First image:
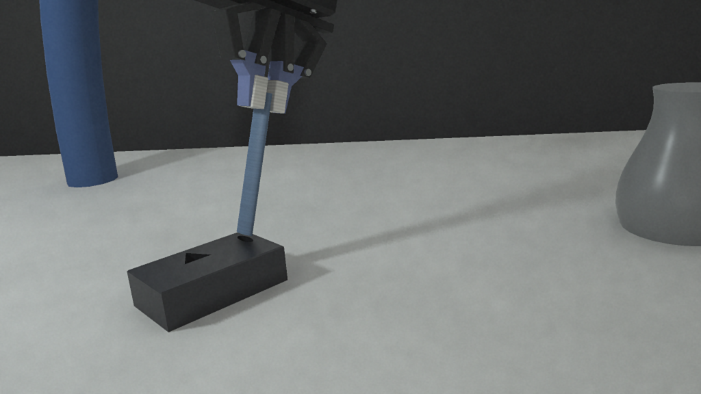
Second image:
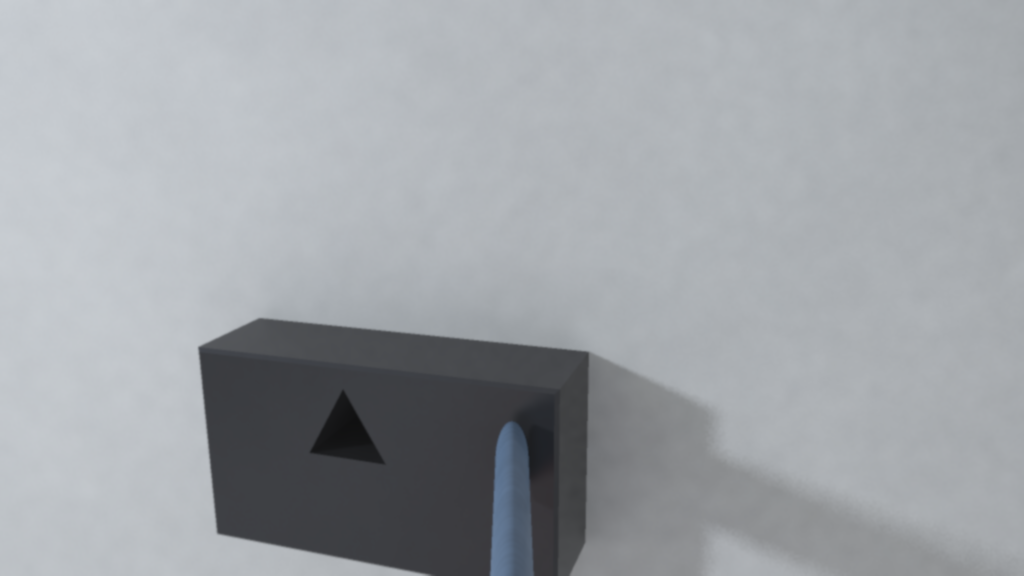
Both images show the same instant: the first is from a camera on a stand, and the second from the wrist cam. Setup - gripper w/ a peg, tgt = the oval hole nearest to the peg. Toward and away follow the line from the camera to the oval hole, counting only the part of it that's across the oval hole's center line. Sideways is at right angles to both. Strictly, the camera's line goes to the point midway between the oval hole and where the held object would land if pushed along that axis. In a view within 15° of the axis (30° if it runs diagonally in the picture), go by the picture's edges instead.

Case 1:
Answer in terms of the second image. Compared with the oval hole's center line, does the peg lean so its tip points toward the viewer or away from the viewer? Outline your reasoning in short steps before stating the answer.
Tip at x=511, y=460
30 mm back along its center line: x=511, y=540
If it were straight, that would be at x=451, y=540
The difference has a component of 31.3 px toward the viewer
At about 5.21 px/mm, that's 31.3 / 5.21 = 6.0 mm
Its back end leans asin(6.0 / 30) = 12° that way, so its tip points away from the viewer
Final answer: Away
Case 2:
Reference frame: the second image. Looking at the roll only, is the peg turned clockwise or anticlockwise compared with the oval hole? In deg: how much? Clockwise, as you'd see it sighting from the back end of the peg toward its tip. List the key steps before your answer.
Across its tip, its midline runs from x=495, y=460 to x=528, y=460
Matched to the oval hole, that would run from x=495, y=460 to x=528, y=460
So it's rolled about 0°
Final answer: 0°
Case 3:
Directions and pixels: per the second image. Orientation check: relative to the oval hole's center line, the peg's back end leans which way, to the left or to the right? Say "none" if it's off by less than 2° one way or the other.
Right
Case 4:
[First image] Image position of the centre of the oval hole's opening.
x=245, y=238
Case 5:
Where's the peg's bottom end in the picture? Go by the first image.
x=244, y=233
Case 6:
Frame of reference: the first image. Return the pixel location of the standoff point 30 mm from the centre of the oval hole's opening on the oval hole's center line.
x=239, y=194
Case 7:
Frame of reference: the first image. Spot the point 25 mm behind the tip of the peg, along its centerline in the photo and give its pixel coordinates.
x=249, y=195
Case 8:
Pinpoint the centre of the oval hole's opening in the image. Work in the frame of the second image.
x=513, y=460
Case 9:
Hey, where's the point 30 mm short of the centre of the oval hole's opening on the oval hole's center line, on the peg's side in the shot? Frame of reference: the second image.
x=455, y=537
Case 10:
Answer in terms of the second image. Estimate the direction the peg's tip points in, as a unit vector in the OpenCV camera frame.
[0.00, -0.23, 0.97]
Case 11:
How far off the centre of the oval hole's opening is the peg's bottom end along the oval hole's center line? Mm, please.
3.2 mm
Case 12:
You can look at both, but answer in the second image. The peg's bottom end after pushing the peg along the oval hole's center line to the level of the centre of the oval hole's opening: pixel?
x=517, y=453
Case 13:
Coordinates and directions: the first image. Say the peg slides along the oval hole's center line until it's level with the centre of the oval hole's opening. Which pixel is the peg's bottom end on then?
x=245, y=238
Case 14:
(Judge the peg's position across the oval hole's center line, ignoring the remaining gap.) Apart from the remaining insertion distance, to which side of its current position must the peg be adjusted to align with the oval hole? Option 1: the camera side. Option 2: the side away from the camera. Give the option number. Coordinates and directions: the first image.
1
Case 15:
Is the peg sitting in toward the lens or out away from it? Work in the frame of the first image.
out
